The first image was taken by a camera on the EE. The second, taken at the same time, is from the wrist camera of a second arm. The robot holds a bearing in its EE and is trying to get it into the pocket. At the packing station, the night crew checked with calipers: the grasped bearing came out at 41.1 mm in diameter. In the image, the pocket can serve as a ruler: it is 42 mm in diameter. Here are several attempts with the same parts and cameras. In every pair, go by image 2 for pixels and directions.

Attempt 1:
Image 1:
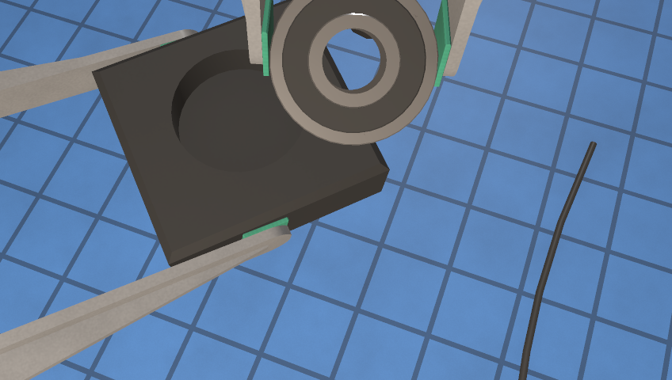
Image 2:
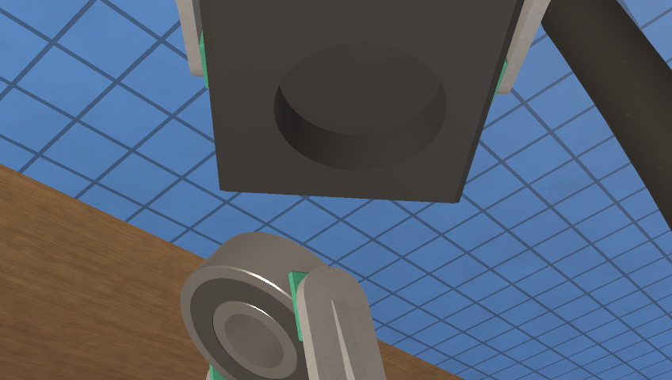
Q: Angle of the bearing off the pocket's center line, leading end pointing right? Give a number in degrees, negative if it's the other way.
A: 27

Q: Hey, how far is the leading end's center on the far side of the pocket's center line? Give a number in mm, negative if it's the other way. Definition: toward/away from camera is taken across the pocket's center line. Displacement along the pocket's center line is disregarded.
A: 27.8

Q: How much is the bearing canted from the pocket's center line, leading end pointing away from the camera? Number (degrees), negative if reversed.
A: 15

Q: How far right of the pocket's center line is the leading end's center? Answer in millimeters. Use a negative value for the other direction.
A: -16.4

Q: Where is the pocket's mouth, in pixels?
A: [359, 113]

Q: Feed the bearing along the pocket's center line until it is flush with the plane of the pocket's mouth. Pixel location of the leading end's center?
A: [293, 184]

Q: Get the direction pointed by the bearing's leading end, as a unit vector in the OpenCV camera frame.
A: [0.46, -0.50, 0.74]

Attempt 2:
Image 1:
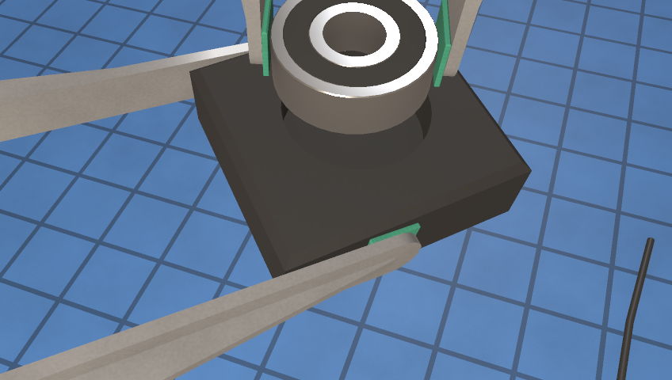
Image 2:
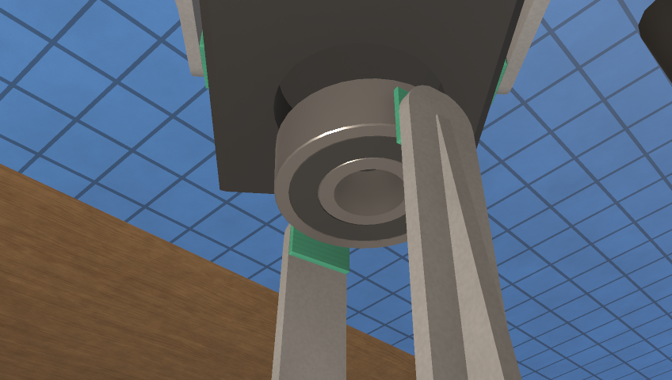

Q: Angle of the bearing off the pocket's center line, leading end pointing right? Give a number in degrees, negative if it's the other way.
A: -3

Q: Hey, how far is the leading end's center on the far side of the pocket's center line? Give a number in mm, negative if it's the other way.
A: -2.1

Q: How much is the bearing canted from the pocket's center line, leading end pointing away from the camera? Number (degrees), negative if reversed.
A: 0

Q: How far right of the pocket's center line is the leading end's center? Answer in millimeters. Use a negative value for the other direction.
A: 1.4

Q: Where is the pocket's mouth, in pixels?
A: [359, 113]

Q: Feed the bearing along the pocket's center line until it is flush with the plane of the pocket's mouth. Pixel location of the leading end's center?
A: [365, 106]

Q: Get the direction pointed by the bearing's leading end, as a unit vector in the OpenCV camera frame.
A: [-0.03, -0.76, 0.65]

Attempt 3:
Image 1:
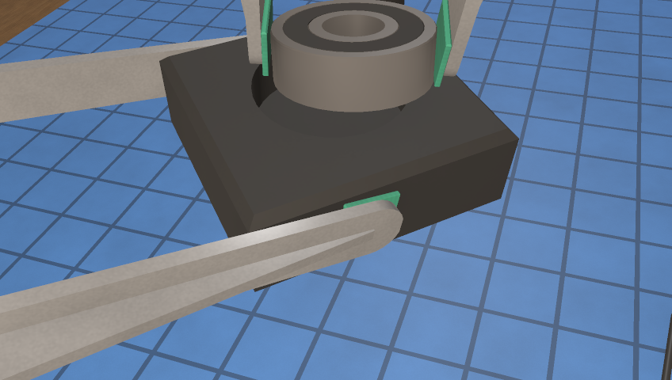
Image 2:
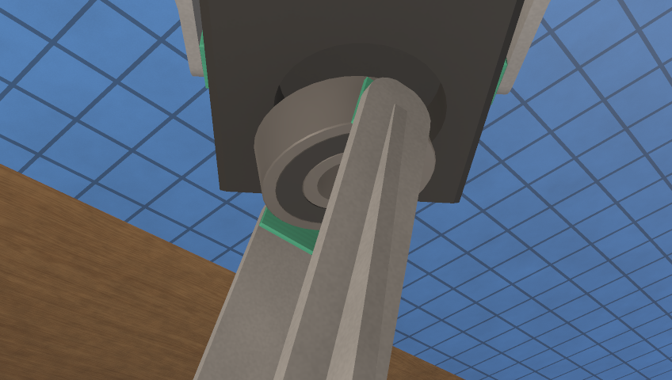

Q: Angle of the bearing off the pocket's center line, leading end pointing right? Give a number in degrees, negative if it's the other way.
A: -13

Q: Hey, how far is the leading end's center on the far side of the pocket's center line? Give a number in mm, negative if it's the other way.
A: 3.6

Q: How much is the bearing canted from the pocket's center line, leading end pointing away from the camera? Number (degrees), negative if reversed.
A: -5

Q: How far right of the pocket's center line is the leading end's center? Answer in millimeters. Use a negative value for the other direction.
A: -5.2

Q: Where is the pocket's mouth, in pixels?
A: [359, 113]

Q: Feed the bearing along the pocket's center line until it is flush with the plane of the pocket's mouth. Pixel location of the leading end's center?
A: [338, 123]

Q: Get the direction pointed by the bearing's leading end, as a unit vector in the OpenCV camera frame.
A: [-0.20, -0.80, 0.57]

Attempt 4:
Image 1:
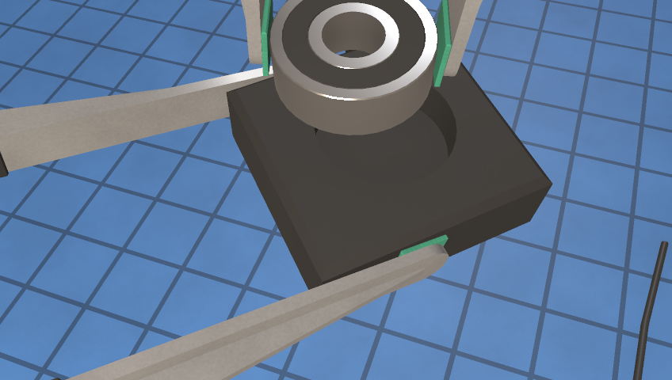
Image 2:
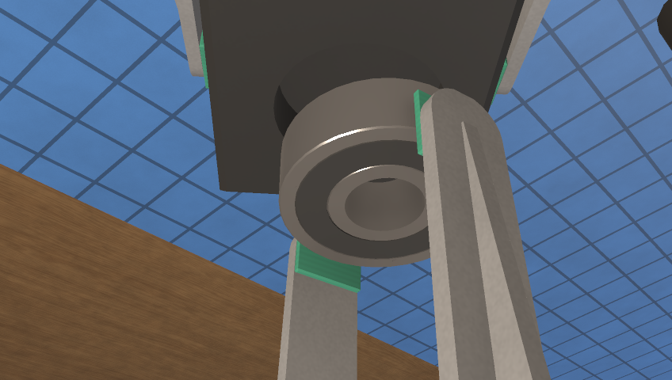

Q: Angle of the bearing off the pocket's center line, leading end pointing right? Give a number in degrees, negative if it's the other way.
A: -2

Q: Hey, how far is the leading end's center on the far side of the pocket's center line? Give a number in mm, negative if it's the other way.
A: -10.5

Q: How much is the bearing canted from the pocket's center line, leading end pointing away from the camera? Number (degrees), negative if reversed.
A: 2

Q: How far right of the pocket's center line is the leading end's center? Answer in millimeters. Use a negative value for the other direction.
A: 4.3

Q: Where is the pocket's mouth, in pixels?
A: [359, 113]

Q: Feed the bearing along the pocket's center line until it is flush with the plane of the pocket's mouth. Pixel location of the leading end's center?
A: [377, 79]

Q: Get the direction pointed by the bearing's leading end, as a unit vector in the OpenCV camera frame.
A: [-0.02, -0.74, 0.68]

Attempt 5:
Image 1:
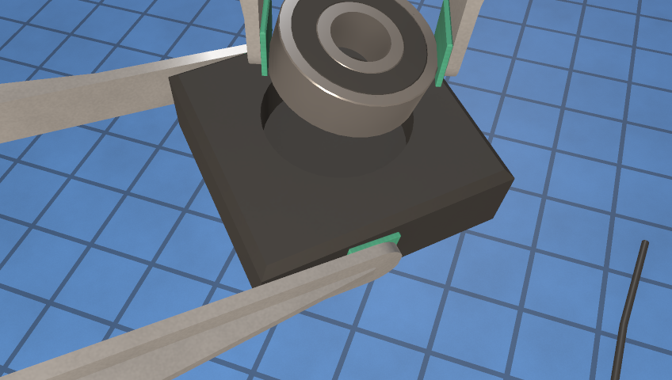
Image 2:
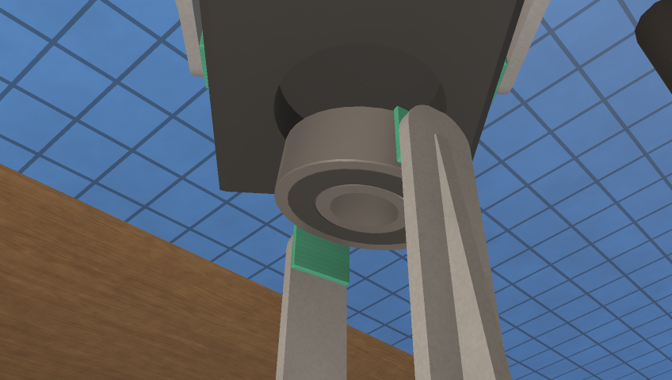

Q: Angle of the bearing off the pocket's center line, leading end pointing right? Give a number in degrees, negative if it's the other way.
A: 8

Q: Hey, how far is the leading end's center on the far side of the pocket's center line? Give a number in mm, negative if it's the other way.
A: 2.9

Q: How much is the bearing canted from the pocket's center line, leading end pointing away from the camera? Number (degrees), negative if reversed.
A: -10

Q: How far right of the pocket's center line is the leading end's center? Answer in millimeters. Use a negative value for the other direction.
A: 2.6

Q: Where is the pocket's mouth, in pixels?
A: [359, 113]

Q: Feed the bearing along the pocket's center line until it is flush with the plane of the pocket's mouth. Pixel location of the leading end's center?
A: [370, 121]

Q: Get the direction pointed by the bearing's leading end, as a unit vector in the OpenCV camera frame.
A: [0.15, -0.86, 0.49]
